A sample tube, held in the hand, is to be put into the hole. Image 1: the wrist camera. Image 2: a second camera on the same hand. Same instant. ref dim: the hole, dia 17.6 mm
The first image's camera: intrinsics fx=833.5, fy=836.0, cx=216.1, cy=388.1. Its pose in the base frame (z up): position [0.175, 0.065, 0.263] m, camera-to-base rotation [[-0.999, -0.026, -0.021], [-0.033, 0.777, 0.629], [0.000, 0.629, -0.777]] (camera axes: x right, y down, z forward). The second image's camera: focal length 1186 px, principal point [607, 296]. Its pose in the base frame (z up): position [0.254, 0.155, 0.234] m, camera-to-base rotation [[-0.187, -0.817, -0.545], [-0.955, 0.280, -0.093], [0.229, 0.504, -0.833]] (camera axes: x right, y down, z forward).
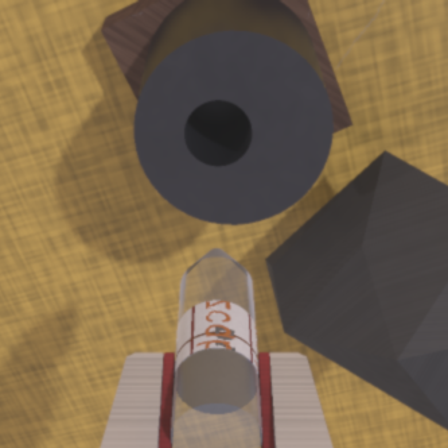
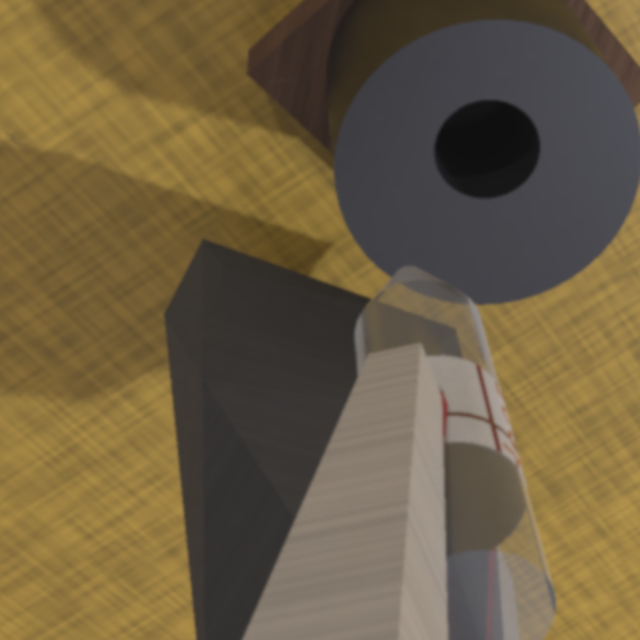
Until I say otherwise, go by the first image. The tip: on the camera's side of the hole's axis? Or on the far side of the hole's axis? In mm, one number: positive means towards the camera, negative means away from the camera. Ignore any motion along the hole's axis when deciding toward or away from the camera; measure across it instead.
-16.3

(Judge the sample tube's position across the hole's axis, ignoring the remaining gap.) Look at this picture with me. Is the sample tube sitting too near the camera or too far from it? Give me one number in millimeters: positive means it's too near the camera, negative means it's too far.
-16.3 mm

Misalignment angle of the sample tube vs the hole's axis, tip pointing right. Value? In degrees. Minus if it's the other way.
0

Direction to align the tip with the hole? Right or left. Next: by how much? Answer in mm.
0.4 mm right
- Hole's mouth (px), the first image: [218, 134]
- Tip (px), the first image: [216, 255]
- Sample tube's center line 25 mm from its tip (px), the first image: [216, 314]
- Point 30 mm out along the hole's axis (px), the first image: [218, 185]
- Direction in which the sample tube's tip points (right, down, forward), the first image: [0.00, -0.63, 0.78]
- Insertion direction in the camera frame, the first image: [0.00, -0.63, 0.78]
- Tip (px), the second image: [409, 278]
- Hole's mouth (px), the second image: [487, 150]
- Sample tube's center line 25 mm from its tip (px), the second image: [427, 380]
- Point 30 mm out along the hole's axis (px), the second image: [518, 234]
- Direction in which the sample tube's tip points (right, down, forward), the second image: [-0.23, -0.50, 0.83]
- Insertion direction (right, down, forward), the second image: [-0.23, -0.50, 0.83]
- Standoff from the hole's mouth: 33.2 mm
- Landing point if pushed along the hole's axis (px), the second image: [390, 178]
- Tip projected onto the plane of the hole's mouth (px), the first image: [216, 193]
